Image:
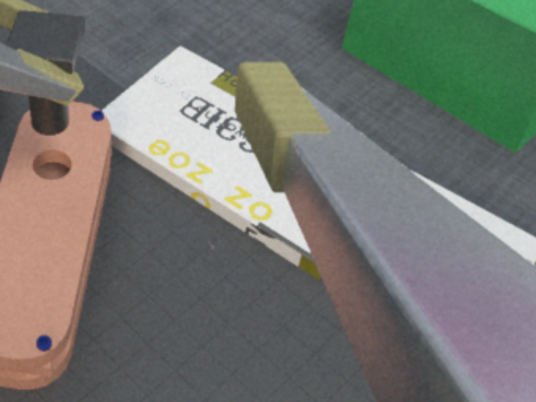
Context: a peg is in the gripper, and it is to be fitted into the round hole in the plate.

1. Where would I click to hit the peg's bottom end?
(50, 121)
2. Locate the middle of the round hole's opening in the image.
(52, 164)
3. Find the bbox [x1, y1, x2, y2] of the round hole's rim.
[32, 149, 71, 180]
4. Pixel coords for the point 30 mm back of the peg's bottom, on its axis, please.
(45, 47)
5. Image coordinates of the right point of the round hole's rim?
(71, 163)
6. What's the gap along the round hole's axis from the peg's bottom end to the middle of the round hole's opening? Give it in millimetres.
20 mm
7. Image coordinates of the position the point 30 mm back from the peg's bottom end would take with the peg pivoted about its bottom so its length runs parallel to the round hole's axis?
(45, 47)
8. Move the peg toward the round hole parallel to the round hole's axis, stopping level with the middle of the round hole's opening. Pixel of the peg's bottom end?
(53, 164)
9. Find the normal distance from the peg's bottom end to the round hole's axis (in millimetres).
0 mm
